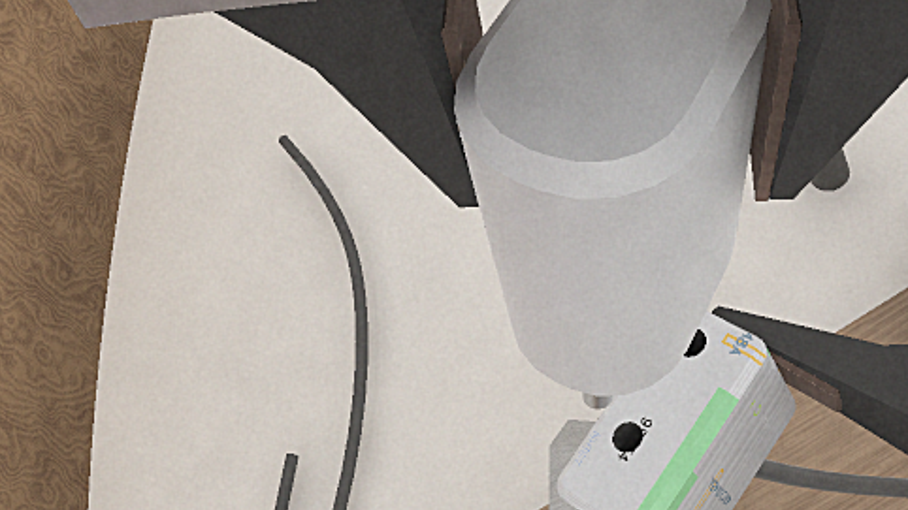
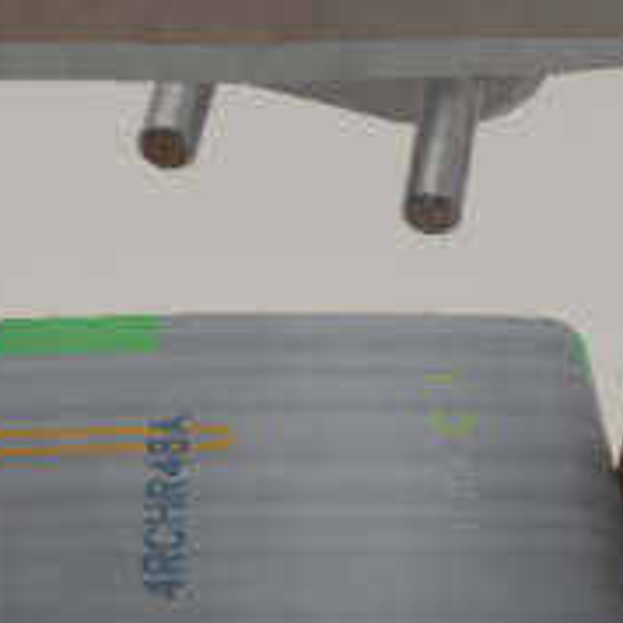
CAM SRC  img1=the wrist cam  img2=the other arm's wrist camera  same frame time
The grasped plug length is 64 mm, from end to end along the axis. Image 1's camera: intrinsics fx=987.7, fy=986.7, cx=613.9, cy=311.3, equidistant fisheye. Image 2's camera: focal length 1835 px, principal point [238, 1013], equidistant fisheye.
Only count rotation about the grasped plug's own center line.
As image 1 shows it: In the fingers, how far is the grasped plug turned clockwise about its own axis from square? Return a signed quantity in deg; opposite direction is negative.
26
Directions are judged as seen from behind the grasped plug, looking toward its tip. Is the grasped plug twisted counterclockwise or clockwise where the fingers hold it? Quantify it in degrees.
26° clockwise
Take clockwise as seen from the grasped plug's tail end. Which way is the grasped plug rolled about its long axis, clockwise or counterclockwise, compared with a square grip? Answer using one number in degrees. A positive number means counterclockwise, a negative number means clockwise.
-26
